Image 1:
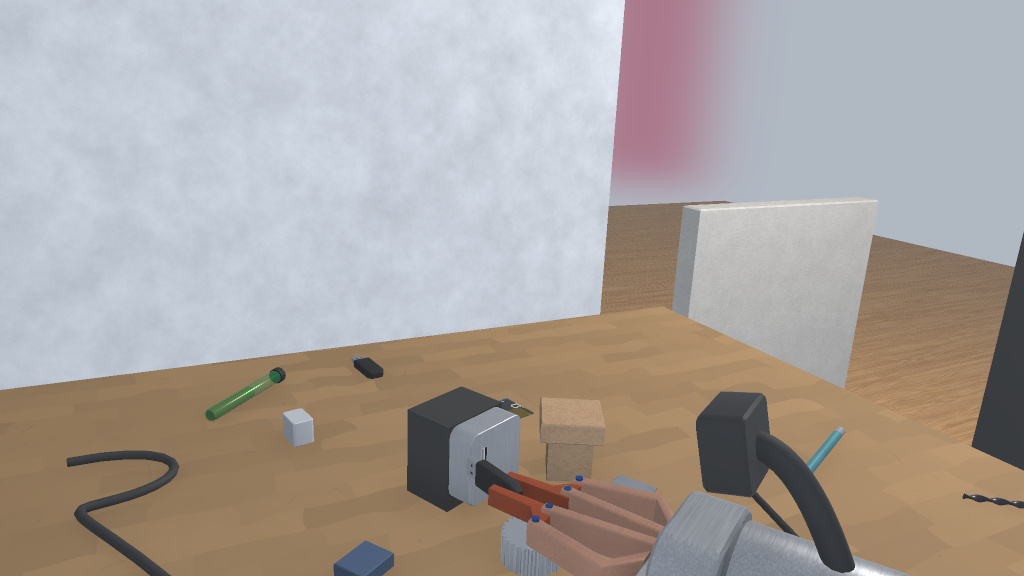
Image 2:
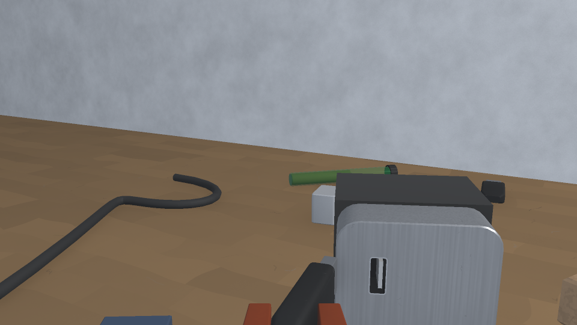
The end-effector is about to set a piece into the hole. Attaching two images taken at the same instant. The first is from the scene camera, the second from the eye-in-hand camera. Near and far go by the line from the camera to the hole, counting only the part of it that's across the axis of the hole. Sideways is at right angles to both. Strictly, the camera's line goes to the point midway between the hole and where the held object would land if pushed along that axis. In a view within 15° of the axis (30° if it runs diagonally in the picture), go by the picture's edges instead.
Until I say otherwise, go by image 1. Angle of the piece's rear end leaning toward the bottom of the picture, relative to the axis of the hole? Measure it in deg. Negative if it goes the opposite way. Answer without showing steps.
+7
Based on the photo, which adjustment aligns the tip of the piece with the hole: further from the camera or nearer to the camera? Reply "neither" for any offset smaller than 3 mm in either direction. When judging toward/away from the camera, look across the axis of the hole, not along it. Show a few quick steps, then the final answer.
Image 1: tip at (469, 464), hole at (484, 456)
Image 2: tip at (330, 273), hole at (377, 276)
Let g be the gap along the axis, d the offset away from image 1's camera, and s the offset downward in image 1
s ≈ 9.0 mm
In image 1 it looks -6.7 mm out along the axis: 0.83 g + 0.56 d - 0.01 s = -6.7
In image 2 it looks -15.3 mm across the axis (right is positive): 0.69 d - 0.72 s = -15.3
Solving: g = 0.7 mm, d = -12.8 mm
Answer: Further
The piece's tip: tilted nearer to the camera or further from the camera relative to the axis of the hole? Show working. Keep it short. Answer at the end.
Tip at (469, 464)
30 mm back along its center line: (497, 484)
If it were straight, that would be at (504, 481)
The difference has a component of 4.4 px nearer to the camera
At about 0.86 px/mm, that's 4.4 / 0.86 = 5.1 mm
Its rear end leans asin(5.1 / 30) = 10° that way, so its tip points further from the camera
Answer: Further
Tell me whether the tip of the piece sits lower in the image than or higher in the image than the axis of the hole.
Lower
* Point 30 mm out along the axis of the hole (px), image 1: (519, 472)
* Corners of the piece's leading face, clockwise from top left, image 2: (324, 255), (337, 257), (336, 290), (323, 288)
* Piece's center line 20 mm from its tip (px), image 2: (314, 300)
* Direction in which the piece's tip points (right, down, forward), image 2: [0.32, -0.21, 0.93]
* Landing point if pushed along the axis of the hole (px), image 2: (330, 272)
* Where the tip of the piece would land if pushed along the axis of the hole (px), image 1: (468, 464)
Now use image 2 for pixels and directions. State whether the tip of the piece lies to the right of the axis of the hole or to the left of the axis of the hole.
Left
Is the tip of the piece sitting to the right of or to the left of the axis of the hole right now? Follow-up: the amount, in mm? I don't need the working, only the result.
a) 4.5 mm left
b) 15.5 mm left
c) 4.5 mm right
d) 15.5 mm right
b
